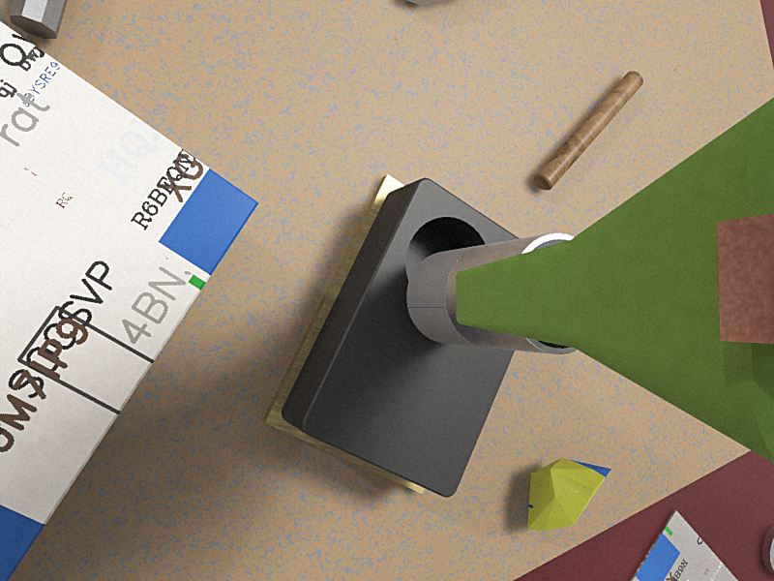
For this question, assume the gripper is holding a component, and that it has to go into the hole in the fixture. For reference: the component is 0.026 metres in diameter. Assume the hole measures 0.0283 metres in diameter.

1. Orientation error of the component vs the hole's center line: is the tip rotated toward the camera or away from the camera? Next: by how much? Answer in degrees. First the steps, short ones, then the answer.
If it were straight, the component would be seen about 29° from end-on
It's seen about 29° from end-on
Its rear end leans 29 - 29 = 0°
Answer: 0 deg

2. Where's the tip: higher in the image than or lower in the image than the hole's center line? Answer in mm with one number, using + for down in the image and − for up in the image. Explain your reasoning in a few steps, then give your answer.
Tip at (447, 297), hole at (449, 264)
Gap along the axis ≈ 5.2 mm
Pushed straight in, it lands at (438, 297)
Its miss has a component of 31.9 px down in the image
Scale that way ≈ 3.42 px/mm
Offset = 31.9 / 3.42 = 9.3 mm
Answer: 9.3

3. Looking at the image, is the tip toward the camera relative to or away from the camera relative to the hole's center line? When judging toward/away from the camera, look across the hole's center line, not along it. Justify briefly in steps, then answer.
Tip at (447, 297), hole at (449, 264)
Gap along the axis ≈ 5.2 mm
Pushed straight in, it lands at (438, 297)
Its miss has a component of 13.1 px toward the camera
Scale that way ≈ 3.01 px/mm
Offset = 13.1 / 3.01 = 4.4 mm
Answer: toward
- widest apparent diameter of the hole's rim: 96 px
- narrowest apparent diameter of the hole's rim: 84 px
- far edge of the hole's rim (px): (489, 261)
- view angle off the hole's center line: 29 deg
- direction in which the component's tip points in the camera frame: [-0.40, 0.03, 0.92]
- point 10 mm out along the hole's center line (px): (466, 262)
